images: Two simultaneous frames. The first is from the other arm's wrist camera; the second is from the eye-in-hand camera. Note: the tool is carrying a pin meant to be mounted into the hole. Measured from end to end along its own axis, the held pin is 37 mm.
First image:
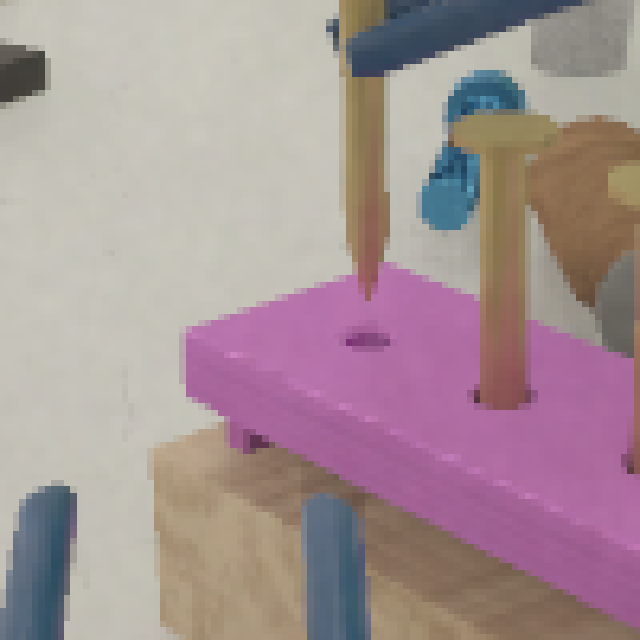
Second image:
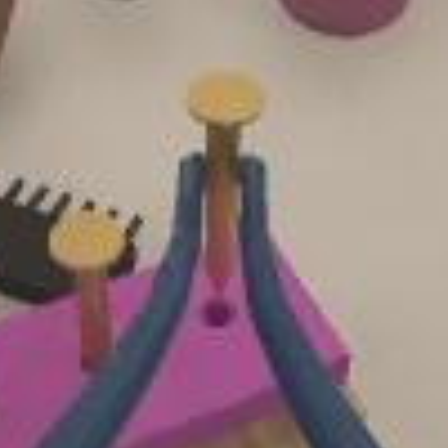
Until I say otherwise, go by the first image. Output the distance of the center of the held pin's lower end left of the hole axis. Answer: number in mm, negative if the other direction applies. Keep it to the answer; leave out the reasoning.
0.0
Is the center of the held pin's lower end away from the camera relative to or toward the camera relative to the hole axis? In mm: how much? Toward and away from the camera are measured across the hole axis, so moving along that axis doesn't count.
0.0 mm
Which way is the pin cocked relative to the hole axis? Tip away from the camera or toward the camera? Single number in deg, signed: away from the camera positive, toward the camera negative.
0
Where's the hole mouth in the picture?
[368, 336]
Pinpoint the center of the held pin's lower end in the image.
[368, 299]
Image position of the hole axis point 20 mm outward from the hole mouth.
[364, 132]
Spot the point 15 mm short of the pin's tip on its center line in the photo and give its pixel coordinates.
[365, 145]
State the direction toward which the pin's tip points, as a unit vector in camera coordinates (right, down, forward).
[0.05, 0.90, 0.43]
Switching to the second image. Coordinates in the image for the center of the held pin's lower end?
[218, 295]
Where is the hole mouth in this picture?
[217, 311]
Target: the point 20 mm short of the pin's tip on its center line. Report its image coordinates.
[221, 198]
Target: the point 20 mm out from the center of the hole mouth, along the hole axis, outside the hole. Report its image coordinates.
[221, 217]
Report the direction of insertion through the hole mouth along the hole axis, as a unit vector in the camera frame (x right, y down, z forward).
[-0.03, 0.72, 0.69]
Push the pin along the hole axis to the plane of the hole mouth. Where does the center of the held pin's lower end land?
[218, 311]
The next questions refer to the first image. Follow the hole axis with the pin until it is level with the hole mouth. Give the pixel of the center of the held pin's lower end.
[368, 336]
